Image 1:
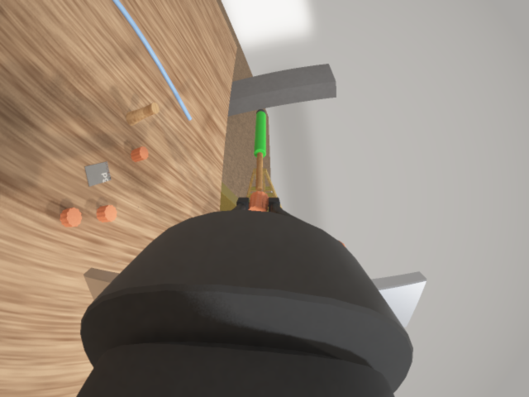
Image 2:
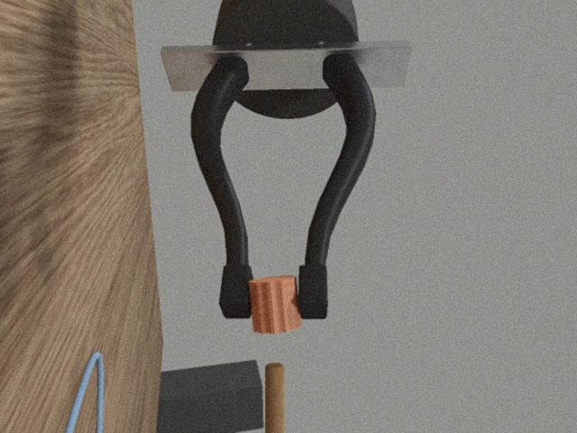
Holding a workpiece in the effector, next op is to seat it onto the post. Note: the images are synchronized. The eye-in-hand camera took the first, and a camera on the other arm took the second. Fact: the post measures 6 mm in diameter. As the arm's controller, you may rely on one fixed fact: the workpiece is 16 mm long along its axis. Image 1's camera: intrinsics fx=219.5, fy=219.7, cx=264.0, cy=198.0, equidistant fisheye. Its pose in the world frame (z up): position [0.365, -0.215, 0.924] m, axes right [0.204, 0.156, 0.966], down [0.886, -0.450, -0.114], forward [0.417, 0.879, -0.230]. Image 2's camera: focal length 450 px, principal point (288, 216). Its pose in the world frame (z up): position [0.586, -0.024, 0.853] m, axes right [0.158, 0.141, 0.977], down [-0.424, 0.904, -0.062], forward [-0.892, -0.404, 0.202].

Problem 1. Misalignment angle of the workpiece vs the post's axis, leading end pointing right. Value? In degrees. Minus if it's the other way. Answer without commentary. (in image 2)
+5

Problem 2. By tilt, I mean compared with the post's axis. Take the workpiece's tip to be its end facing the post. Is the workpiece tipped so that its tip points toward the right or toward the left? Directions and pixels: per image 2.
Its tip points toward the right.
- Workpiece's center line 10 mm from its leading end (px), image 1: (258, 206)
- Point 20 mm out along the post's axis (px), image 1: (258, 207)
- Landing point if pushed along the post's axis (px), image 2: (277, 362)
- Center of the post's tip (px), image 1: (259, 189)

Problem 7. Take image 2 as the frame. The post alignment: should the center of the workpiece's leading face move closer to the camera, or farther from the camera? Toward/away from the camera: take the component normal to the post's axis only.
Closer

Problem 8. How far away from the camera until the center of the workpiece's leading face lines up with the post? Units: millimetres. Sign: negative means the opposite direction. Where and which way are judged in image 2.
-2.2
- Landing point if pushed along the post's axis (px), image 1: (259, 187)
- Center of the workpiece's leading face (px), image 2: (277, 327)
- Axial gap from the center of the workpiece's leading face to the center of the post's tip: 11.2 mm

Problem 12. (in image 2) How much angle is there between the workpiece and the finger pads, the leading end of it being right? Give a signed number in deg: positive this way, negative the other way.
+5
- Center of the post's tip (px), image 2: (274, 364)
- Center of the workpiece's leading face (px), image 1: (259, 197)
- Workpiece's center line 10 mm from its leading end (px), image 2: (274, 296)

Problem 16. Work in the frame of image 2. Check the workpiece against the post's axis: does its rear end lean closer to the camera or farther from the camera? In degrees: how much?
1° farther
